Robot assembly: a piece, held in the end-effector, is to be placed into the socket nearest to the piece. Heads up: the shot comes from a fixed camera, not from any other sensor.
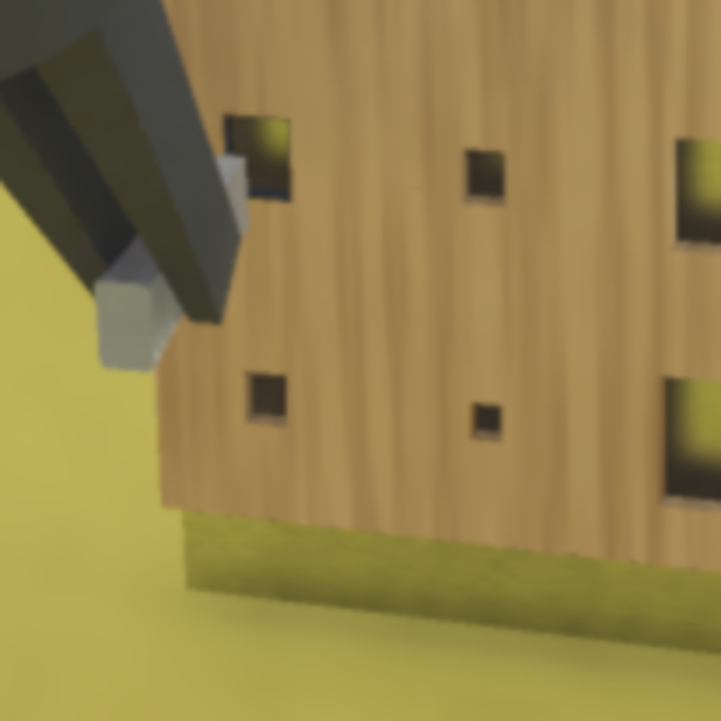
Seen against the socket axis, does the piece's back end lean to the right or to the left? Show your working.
Tip at (219, 189)
50 mm back along its center line: (129, 319)
If it were straight, that would be at (120, 305)
The difference has a component of 8.9 px to the right
At about 6.03 px/mm, that's 8.9 / 6.03 = 1.5 mm
Its back end leans asin(1.5 / 50) = 2° that way, so its tip points to the left
Final answer: Right

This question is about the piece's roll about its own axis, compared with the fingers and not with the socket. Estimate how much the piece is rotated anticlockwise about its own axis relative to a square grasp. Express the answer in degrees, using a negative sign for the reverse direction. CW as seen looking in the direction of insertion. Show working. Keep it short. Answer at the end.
Across its tip, its midline runs from (193, 187) to (246, 191)
Square in the fingers, that would run from (193, 187) to (246, 191)
So it's rolled about 0°
Final answer: 0
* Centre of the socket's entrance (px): (257, 158)
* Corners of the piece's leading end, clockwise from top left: (191, 153), (244, 157), (248, 224), (195, 220)
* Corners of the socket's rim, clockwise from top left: (225, 116), (286, 121), (289, 199), (228, 194)
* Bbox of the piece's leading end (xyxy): [191, 153, 248, 224]
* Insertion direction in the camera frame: [0.31, -0.33, 0.89]
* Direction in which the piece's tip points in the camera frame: [0.28, -0.38, 0.88]
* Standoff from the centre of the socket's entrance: 15.4 mm
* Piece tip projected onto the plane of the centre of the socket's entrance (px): (247, 156)
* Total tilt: 3°
